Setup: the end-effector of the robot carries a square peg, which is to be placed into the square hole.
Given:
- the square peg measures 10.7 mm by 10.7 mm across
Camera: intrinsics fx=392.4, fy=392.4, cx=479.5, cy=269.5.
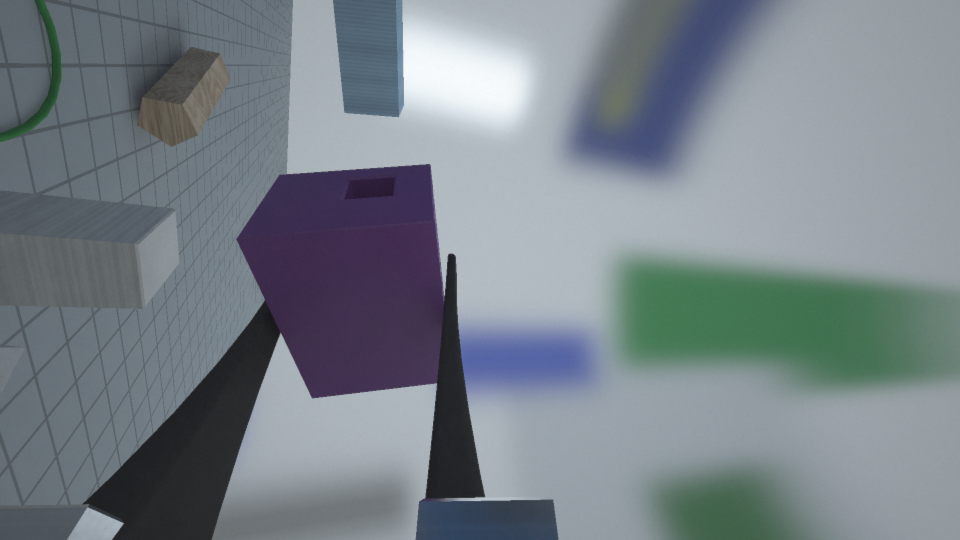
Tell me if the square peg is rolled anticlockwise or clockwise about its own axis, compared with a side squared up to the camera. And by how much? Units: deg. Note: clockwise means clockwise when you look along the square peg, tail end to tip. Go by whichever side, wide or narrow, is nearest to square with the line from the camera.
clockwise, 10°
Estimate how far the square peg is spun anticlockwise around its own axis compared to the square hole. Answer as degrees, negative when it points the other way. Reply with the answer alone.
-4
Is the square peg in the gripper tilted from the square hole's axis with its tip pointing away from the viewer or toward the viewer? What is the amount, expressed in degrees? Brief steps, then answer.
If it were straight, the square peg would be seen about 76° from end-on
It's seen about 76° from end-on
Its tail end leans 76 - 76 = 0°
Answer: 0°
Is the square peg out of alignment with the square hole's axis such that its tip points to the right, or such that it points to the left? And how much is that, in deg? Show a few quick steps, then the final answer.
Tip at (376,108)
10 mm back along its center line: (373,55)
If it were straight, that would be at (366,55)
The difference has a component of 6.3 px to the right
At about 5.22 px/mm, that's 6.3 / 5.22 = 1.2 mm
Its tail end leans asin(1.2 / 10) = 7° that way, so its tip points to the left
Answer: left, 7°
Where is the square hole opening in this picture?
(370,186)
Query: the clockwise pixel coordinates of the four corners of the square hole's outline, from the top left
(349,178), (394,174), (392,194), (343,198)
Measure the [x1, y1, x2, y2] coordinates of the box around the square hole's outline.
[343, 174, 394, 198]
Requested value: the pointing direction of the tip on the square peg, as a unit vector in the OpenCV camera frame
[-0.09, 0.81, 0.57]
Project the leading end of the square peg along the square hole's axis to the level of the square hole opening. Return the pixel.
(389,183)
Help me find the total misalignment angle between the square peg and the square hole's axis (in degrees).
7°
